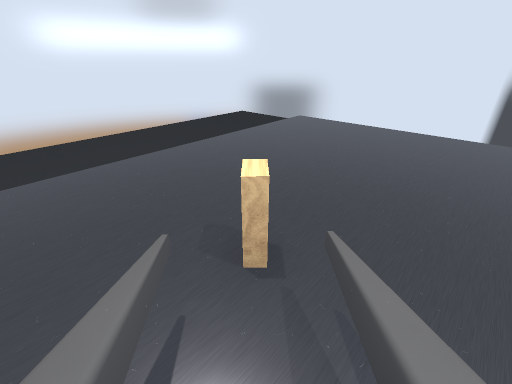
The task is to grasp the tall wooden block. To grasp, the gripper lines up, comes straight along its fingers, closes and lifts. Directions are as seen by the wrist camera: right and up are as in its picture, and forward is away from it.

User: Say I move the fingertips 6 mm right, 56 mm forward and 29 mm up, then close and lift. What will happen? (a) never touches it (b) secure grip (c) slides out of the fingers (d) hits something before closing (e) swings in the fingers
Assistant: b

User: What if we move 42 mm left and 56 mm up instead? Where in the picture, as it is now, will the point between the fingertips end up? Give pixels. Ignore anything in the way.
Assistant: (189, 161)

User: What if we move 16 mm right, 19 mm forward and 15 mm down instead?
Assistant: (269, 254)

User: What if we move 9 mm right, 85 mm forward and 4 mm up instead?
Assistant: (259, 221)

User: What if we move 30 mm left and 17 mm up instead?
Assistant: (205, 215)
